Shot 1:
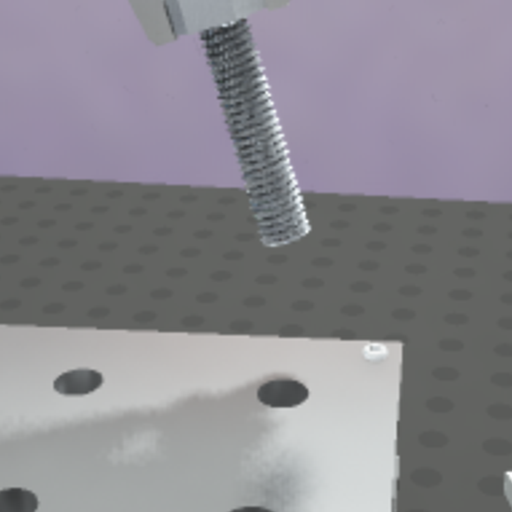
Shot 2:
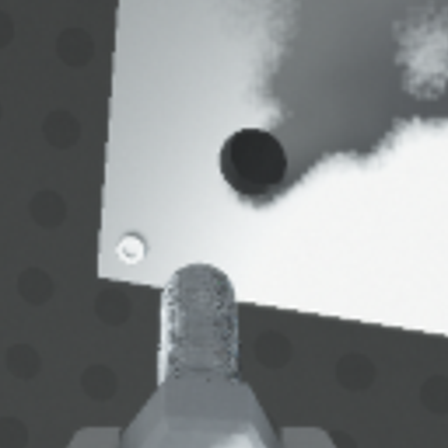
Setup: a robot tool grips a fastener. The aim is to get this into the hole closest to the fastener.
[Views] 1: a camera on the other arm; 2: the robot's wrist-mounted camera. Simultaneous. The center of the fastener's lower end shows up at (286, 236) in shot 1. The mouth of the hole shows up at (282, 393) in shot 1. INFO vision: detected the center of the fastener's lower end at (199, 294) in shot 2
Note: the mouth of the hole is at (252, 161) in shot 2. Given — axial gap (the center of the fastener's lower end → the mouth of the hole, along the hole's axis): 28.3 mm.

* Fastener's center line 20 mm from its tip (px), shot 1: (257, 139)
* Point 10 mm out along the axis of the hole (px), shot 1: (281, 350)
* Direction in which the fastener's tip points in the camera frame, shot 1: [0.30, 0.88, 0.36]
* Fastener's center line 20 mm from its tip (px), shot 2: (199, 357)
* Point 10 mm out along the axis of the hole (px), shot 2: (237, 175)
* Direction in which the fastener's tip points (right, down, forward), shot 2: [0.00, -0.34, 0.94]
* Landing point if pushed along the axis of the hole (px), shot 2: (245, 243)
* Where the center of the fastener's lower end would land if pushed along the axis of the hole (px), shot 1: (289, 359)

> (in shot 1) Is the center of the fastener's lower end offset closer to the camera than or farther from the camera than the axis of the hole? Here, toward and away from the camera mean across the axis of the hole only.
Farther

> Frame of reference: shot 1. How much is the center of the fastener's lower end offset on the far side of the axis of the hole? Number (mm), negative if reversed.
+13

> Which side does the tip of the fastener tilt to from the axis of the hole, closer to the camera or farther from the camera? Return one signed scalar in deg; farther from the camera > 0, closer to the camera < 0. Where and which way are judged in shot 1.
-7

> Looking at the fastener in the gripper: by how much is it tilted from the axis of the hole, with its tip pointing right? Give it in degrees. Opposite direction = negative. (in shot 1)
+14

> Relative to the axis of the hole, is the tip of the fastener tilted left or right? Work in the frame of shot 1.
Right

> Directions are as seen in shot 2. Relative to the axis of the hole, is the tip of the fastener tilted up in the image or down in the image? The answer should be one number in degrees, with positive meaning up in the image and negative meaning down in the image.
+6
